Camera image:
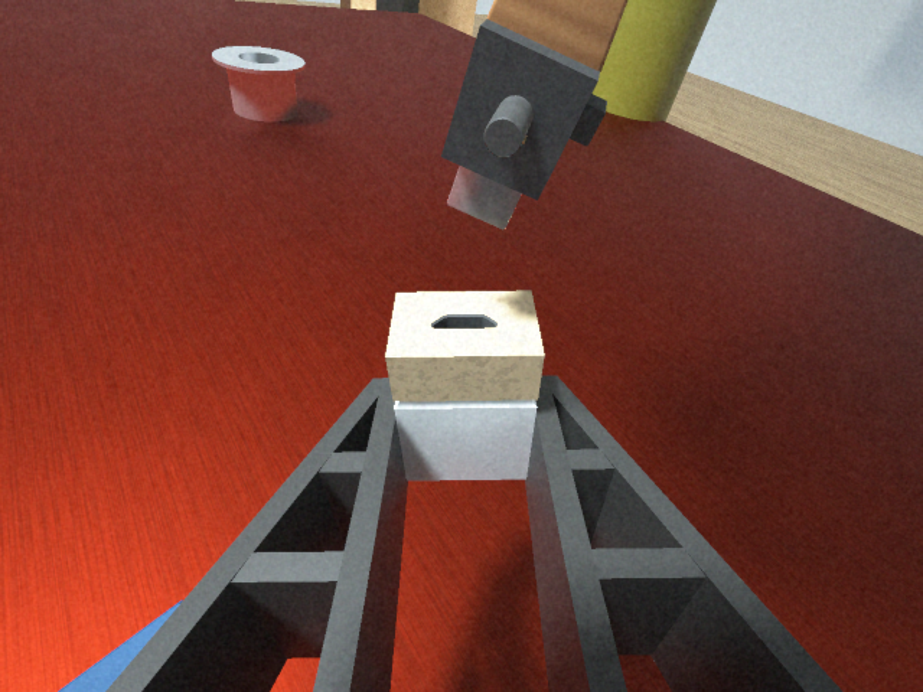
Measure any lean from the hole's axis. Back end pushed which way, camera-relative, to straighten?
Away from the camera.

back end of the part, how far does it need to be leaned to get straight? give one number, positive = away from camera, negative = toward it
+8°

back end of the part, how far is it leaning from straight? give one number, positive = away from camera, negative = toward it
-8°

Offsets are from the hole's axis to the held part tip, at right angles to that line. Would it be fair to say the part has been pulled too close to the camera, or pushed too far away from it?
pushed

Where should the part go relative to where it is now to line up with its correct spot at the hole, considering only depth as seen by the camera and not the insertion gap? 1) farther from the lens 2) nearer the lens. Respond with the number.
2

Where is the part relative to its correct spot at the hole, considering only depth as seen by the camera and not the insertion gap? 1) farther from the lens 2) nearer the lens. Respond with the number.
1

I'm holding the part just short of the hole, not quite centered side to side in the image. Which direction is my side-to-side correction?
Leftward.

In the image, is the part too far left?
No

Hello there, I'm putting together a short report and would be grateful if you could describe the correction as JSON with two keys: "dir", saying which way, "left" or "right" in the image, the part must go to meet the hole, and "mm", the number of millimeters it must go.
{"dir": "left", "mm": 1.3}

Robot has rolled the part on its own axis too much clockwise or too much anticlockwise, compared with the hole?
clockwise

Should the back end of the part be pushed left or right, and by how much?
Left, 19°

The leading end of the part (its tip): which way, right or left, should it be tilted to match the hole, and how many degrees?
Right, 19°
